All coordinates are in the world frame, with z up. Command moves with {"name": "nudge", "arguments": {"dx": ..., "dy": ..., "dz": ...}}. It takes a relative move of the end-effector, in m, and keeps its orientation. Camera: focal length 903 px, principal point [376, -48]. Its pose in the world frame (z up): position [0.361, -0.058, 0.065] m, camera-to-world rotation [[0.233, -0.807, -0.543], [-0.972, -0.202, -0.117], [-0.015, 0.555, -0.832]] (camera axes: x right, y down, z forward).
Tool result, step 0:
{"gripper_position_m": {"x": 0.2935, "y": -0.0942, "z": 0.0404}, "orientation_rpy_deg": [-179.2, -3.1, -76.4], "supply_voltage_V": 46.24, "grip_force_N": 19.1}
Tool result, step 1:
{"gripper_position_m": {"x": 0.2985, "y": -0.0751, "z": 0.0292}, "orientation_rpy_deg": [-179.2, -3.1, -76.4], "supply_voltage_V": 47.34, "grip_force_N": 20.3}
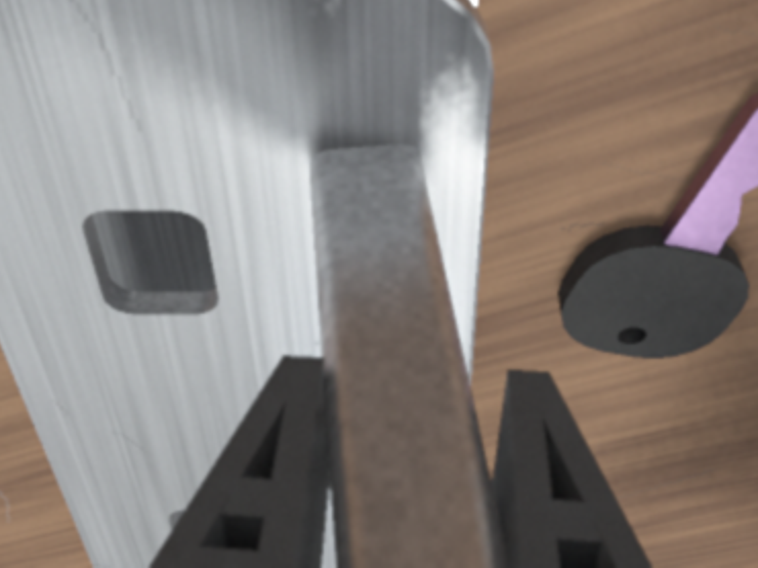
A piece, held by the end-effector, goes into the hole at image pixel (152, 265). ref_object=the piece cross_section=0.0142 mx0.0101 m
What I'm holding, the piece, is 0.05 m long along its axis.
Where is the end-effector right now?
{"x": 0.2985, "y": -0.0751, "z": 0.0292}

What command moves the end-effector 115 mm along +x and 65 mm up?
{"name": "nudge", "arguments": {"dx": 0.1150, "dy": 0.0000, "dz": 0.0650}}

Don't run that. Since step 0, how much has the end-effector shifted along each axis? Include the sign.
{"x": 0.0050, "y": 0.0191, "z": -0.0112}
